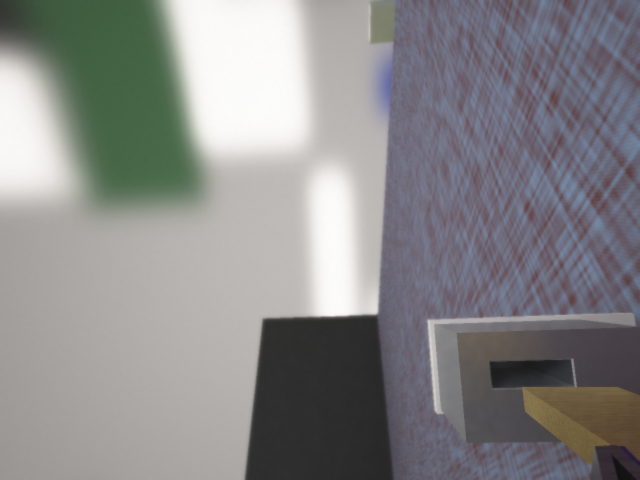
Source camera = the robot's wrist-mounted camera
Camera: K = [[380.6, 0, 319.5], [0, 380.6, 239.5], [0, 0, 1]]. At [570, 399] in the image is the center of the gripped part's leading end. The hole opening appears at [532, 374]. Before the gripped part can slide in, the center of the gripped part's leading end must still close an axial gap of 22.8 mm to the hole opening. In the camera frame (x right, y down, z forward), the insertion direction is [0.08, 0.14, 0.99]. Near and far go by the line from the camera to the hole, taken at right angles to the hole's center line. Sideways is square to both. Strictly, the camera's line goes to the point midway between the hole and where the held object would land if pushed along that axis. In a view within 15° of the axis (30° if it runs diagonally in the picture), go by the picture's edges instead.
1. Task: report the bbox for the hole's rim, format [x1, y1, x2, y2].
[490, 359, 575, 388]
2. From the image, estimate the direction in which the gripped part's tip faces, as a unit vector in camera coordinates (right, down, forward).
[0.17, 0.15, 0.97]
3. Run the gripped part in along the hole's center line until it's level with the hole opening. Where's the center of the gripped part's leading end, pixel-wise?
[532, 381]
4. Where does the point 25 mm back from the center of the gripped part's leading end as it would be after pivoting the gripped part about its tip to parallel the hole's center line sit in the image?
[634, 430]
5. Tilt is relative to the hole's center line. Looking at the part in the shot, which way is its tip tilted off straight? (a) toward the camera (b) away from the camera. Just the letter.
b
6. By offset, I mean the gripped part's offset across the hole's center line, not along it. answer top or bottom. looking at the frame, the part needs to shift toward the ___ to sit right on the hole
top
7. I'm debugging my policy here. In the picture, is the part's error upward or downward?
Downward
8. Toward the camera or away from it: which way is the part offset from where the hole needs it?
Away
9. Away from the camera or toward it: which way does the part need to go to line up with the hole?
toward
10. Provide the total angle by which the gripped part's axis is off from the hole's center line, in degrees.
6°
